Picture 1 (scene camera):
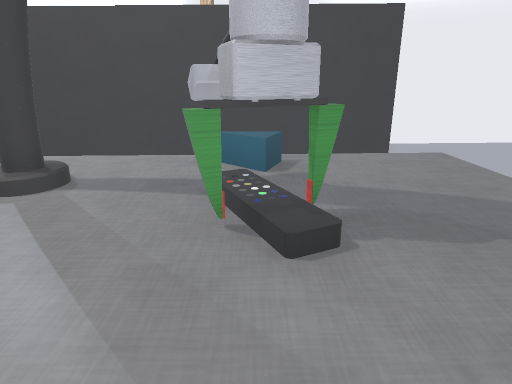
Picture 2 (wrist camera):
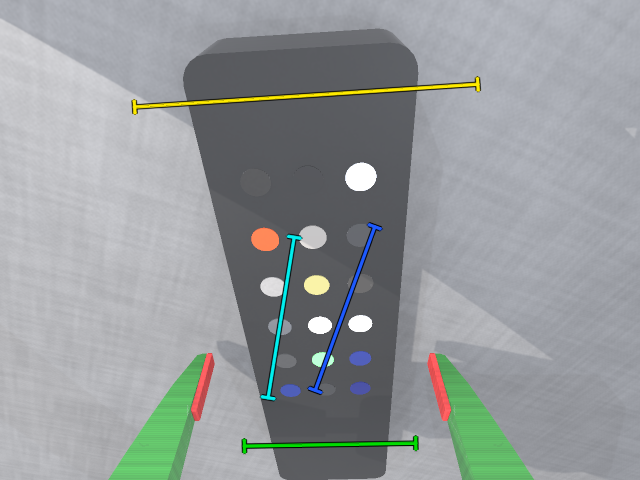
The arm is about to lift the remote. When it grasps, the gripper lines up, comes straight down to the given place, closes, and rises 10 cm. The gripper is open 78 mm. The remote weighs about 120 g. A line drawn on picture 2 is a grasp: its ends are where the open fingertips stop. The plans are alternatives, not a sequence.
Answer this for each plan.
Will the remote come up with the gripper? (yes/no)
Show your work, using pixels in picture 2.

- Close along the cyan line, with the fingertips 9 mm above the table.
Open fingertips: (268, 397) and (294, 237)
Way in: a finger hits the remote at (303, 257).
Answer: no

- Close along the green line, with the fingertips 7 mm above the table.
Open fingertips: (244, 446) and (415, 443)
Way in: clear.
The fingers overlap it by 11 mm from their tips.
Width at the pads: 45 mm
Once gripped, the pads press on it head-on.
Weight: about 120 g
Center of mass: (322, 328), 79 mm horizontally from the middle of where it's gripped
The pads can hold that.
Answer: yes

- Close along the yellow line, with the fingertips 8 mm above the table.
Open fingertips: (134, 107) and (477, 84)
Way in: clear.
The fingers overlap it by 10 mm from their tips.
Width at the pads: 45 mm
Once gripped, the pads press on it head-on.
Weight: about 120 g
Center of mass: (322, 328), 76 mm horizontally from the middle of where it's gripped
The pads can hold that.
Answer: yes
